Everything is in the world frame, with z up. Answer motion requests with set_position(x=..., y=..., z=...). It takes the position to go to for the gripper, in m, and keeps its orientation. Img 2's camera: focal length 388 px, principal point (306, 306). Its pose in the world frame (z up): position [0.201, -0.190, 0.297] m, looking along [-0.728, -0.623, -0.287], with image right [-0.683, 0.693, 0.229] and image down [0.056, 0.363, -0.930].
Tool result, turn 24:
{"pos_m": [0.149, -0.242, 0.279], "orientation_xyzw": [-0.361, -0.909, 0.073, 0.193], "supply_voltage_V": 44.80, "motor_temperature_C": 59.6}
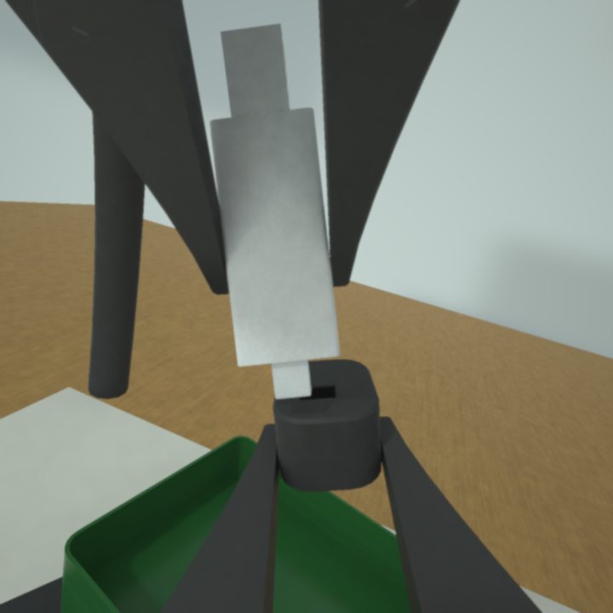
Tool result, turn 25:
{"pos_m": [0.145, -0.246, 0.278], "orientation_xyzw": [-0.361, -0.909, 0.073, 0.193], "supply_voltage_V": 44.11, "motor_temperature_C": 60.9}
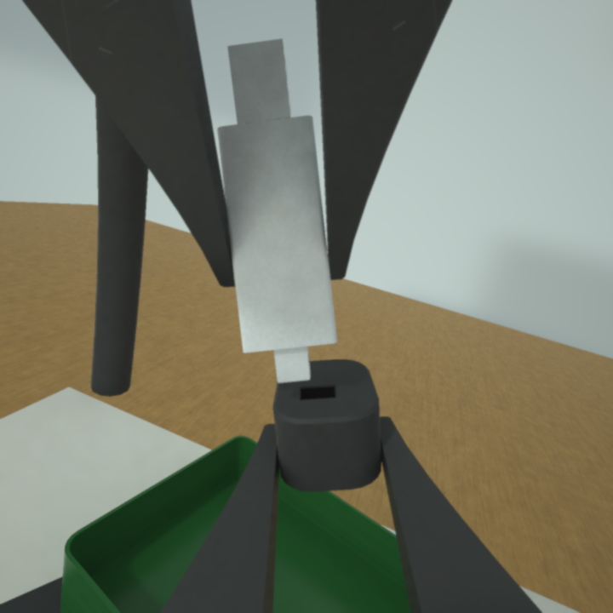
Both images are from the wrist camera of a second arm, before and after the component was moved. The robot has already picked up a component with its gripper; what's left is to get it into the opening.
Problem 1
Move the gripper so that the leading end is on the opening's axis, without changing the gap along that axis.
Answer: set_position(x=0.140, y=-0.245, z=0.279)
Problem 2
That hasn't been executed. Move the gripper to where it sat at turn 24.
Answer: set_position(x=0.149, y=-0.242, z=0.279)
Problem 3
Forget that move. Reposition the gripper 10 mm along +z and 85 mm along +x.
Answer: set_position(x=0.230, y=-0.246, z=0.288)
